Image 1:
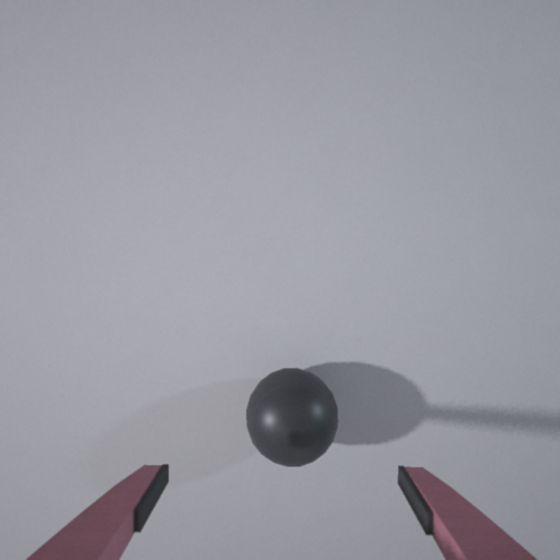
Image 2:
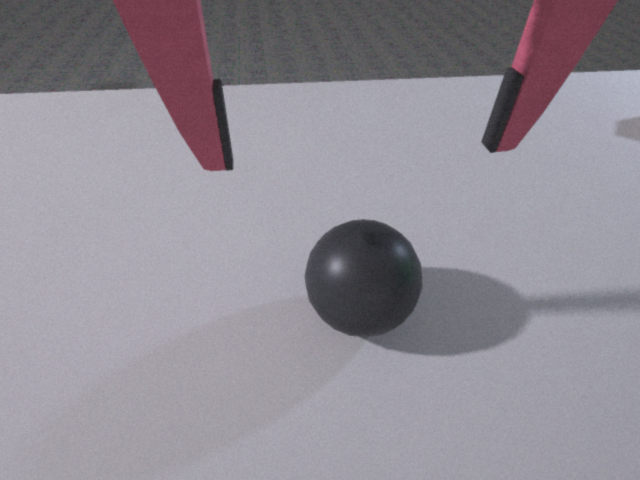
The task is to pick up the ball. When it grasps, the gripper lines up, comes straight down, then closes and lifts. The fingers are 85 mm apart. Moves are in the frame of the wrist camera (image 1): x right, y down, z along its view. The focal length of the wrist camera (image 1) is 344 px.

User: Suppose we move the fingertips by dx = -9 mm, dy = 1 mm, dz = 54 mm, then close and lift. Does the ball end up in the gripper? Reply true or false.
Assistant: true
